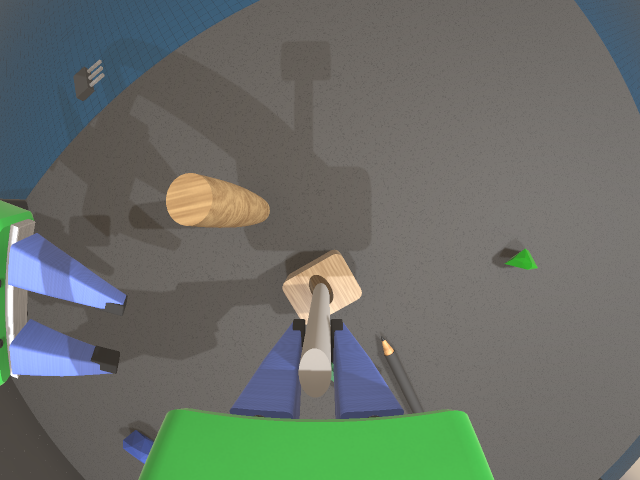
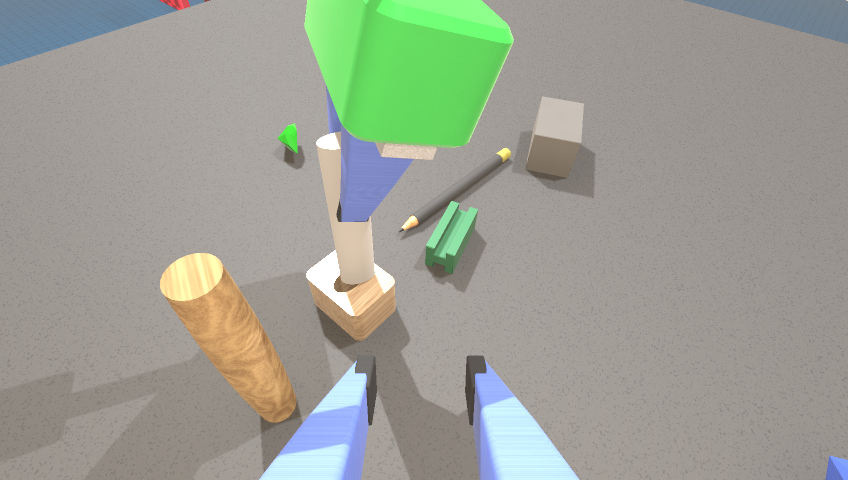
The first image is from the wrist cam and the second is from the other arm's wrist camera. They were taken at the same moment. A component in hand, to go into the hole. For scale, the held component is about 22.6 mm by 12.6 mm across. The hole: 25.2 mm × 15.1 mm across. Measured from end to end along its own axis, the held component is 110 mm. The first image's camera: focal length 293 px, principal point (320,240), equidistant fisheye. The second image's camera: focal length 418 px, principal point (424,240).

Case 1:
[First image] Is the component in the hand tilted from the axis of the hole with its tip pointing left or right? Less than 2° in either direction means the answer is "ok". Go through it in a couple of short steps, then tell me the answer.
Tip at (320,297)
50 mm back along its center line: (319,321)
If it were straight, that would be at (321,320)
The difference has a component of 2.1 px left
At about 1.75 px/mm, that's 2.1 / 1.75 = 1.2 mm
Its back end leans asin(1.2 / 50) = 1° that way, so its tip points right
Answer: ok

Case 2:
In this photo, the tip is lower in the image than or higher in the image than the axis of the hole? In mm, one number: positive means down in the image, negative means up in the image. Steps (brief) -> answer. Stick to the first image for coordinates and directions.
Tip at (320,297), hole at (321,290)
Gap along the axis ≈ 1.6 mm
Pushed straight in, it lands at (320,297)
Its miss has a component of 7.3 px down in the image
Scale that way ≈ 1.3 px/mm
Offset = 7.3 / 1.3 = 5.6 mm
Answer: 5.6

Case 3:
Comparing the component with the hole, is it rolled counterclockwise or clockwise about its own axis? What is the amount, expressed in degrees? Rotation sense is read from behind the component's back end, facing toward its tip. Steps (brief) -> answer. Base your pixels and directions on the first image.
Across its tip, its midline runs from (312,297) to (329,297)
Matched to the hole, that would run from (313,301) to (328,293)
So it's rolled about 30° clockwise
Answer: 30° clockwise
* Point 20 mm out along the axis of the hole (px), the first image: (321,296)
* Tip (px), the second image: (358,275)
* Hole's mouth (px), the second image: (349,279)
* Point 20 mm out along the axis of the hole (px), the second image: (346,260)
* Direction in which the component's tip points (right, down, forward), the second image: [-0.05, 0.63, 0.77]
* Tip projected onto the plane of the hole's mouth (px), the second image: (358,277)

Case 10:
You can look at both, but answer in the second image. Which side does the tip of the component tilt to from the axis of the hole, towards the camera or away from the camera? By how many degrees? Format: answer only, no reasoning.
1° away
